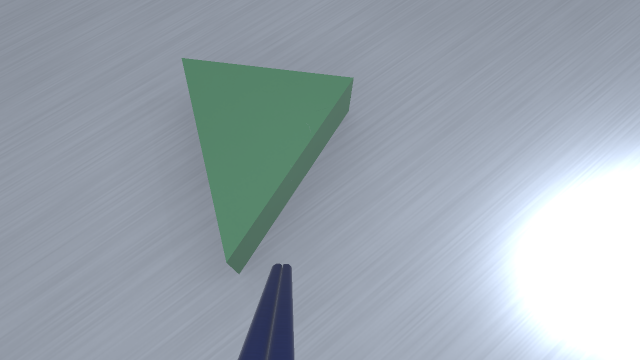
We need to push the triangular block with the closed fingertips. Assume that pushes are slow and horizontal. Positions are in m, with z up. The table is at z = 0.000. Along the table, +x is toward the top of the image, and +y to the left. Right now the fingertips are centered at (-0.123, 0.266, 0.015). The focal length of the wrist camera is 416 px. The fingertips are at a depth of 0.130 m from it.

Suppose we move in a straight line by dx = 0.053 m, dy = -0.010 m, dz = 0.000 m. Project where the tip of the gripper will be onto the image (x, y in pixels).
(316, 121)

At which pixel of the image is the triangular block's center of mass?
(259, 140)

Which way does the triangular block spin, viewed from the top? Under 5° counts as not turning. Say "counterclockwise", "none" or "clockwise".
counterclockwise

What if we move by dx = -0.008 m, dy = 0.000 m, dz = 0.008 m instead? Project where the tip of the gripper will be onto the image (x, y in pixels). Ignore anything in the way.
(280, 295)
